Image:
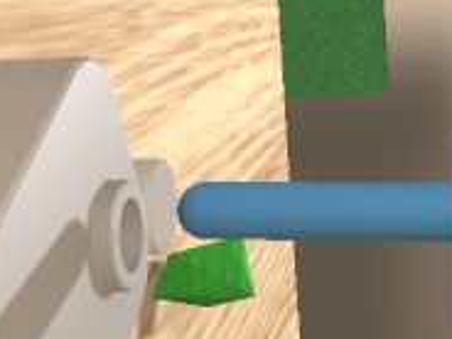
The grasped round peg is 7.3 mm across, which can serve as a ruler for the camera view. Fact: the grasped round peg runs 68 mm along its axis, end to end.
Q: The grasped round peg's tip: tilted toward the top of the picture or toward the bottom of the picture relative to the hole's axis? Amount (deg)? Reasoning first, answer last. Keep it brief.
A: Tip at (178, 210)
30 mm back along its center line: (415, 212)
If it were straight, that would be at (414, 201)
The difference has a component of 10.9 px toward the bottom of the picture
At about 8.0 px/mm, that's 10.9 / 8.0 = 1.4 mm
Its back end leans asin(1.4 / 30) = 3° that way, so its tip points toward the top of the picture
=> 3 degrees up

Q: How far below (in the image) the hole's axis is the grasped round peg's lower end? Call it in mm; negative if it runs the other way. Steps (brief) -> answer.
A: Tip at (178, 210), hole at (131, 235)
Gap along the axis ≈ 7.0 mm
Pushed straight in, it lands at (123, 212)
Its miss has a component of 23.1 px toward the top of the picture
Scale that way ≈ 7.86 px/mm
Offset = 23.1 / 7.86 = 2.9 mm
=> -2.9

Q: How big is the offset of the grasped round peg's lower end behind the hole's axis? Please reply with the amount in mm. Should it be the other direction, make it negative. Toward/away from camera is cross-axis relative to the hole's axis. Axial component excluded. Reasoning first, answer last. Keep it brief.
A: Tip at (178, 210), hole at (131, 235)
Gap along the axis ≈ 7.0 mm
Pushed straight in, it lands at (123, 212)
Its miss has a component of 7.7 px toward the viewer
Scale that way ≈ 2.5 px/mm
Offset = 7.7 / 2.5 = 3.1 mm
=> -3.1
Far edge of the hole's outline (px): (143, 234)
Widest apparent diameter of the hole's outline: 76 px
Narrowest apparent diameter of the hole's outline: 24 px
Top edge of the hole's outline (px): (131, 197)
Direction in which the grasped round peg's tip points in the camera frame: [-1.00, -0.01, 0.02]
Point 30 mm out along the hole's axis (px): (362, 226)
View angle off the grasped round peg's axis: 76 degrees
